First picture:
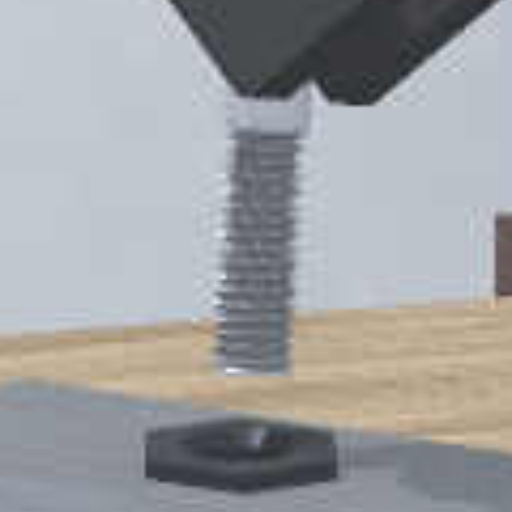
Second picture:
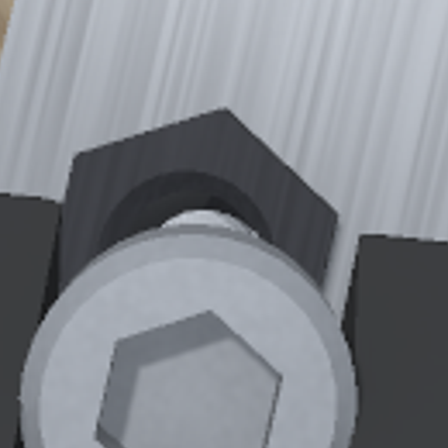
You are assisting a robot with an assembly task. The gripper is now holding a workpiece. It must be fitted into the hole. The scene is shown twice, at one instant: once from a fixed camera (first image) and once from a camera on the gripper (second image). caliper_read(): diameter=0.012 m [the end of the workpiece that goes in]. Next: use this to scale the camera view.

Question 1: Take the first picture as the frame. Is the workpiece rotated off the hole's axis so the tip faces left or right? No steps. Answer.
Left

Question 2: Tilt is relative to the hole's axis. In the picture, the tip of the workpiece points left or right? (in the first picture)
left

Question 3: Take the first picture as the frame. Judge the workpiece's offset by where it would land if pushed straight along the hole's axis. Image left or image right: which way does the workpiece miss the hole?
Image right

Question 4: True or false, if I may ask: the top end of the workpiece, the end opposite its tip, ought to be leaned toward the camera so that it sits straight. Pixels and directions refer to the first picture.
True

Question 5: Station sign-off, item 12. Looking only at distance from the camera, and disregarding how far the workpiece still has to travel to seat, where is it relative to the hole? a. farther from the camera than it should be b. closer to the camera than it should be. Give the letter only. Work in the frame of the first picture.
a

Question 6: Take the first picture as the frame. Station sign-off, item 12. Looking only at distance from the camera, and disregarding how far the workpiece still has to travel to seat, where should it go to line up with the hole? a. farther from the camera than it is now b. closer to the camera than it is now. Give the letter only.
b
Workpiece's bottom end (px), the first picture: [250, 372]
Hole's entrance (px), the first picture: [240, 444]
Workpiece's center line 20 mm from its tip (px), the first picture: [260, 226]
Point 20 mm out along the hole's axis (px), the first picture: [239, 302]
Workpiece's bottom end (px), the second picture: [204, 275]
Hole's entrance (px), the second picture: [185, 261]
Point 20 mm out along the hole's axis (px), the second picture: [139, 280]
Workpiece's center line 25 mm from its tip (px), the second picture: [200, 311]
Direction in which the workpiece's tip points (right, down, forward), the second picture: [-0.08, 0.06, 1.00]
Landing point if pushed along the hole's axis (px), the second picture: [223, 266]
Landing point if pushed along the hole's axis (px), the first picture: [251, 438]
